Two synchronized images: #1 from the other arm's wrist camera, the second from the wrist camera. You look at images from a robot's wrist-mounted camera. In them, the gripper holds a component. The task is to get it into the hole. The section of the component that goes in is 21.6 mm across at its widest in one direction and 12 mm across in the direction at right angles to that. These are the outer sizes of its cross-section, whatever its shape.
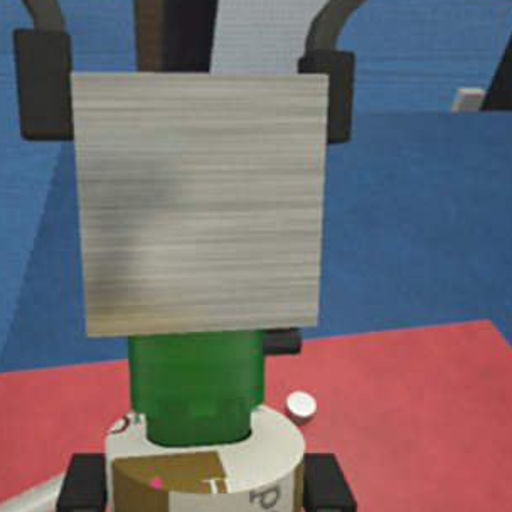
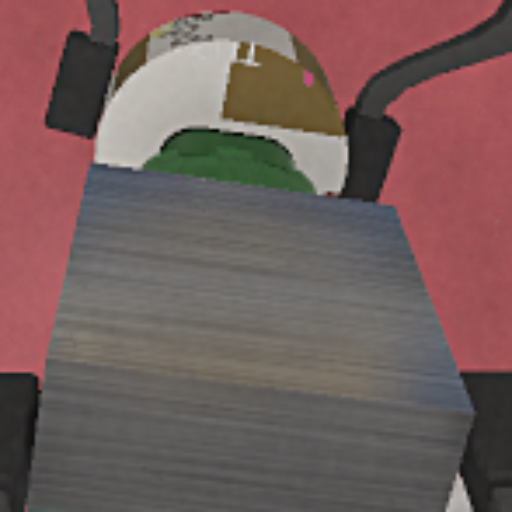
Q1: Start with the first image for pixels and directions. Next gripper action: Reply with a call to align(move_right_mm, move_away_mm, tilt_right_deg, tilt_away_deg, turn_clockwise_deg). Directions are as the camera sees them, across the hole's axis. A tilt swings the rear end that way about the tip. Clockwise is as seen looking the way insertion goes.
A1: align(0.1, 0.1, 0, 0, 0)
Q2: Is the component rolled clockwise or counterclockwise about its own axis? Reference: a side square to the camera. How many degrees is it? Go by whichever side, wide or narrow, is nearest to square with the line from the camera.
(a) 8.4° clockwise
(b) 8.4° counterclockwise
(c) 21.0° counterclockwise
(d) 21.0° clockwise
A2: b
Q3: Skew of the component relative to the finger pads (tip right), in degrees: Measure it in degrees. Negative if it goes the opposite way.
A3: +0.1
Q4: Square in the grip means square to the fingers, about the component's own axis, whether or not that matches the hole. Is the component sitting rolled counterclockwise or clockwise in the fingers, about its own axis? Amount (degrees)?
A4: Clockwise, 9.3°
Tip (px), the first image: (198, 431)
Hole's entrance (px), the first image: (199, 431)
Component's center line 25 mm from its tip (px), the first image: (197, 312)
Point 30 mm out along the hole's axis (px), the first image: (198, 287)
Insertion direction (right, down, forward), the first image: [0.01, 0.98, 0.22]
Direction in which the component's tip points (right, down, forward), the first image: [0.02, 0.98, 0.22]
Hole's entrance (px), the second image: (226, 167)
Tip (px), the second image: (227, 167)
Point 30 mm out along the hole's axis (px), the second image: (232, 267)
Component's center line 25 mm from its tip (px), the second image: (232, 248)
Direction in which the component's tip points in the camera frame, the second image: [-0.02, -0.33, 0.94]
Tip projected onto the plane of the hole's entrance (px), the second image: (227, 167)
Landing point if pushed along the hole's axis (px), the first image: (198, 431)
